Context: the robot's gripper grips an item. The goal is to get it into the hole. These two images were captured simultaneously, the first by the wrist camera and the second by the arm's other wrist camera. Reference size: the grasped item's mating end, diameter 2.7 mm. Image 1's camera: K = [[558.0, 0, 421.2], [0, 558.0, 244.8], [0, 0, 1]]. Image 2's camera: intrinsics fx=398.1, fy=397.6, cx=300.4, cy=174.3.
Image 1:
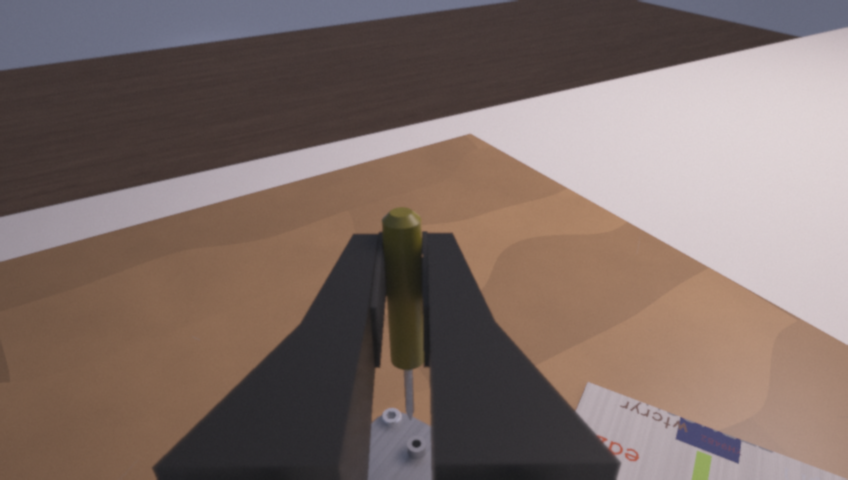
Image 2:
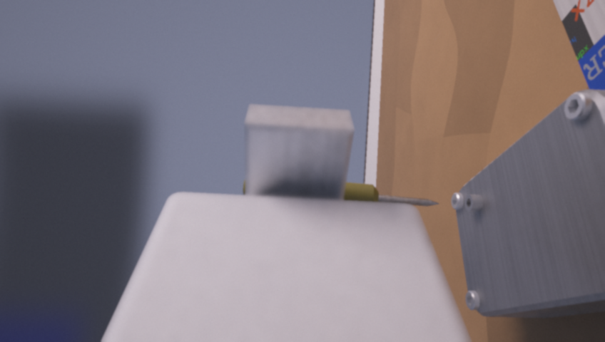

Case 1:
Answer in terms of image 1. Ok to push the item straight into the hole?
No. Tilt the item's back end 6° to the near side, pivoting on its tip. Shift the item 2 mm right and 1 mm to the near side. Then guide it straight in.
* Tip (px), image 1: (410, 420)
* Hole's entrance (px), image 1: (416, 443)
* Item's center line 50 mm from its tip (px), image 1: (403, 274)
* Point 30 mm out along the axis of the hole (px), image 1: (414, 374)
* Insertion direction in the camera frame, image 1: [0.01, 0.83, 0.56]
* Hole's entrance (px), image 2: (468, 202)
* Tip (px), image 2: (438, 203)
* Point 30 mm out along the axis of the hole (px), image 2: (381, 199)
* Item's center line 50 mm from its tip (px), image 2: (293, 191)
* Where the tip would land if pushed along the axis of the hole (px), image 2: (466, 204)
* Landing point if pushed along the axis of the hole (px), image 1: (411, 440)
